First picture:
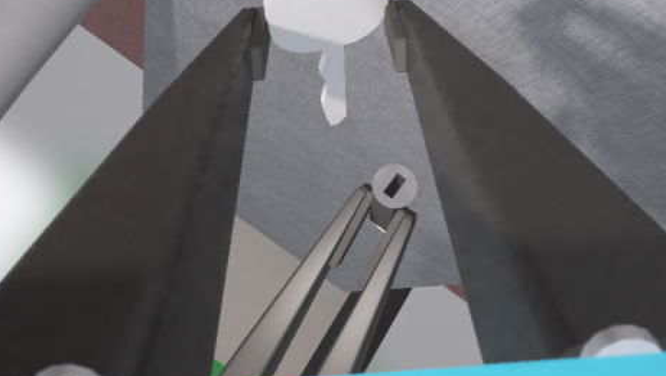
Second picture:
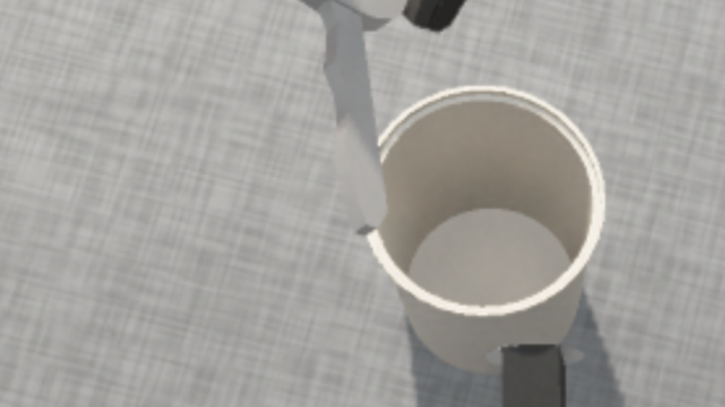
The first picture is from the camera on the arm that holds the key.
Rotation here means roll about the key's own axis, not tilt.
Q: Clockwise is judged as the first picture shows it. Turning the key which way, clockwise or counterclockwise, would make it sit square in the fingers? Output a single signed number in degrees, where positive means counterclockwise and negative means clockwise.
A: -13

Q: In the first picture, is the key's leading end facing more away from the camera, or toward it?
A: away

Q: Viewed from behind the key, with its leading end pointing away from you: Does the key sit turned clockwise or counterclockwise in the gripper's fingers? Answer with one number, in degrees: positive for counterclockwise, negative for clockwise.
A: 13
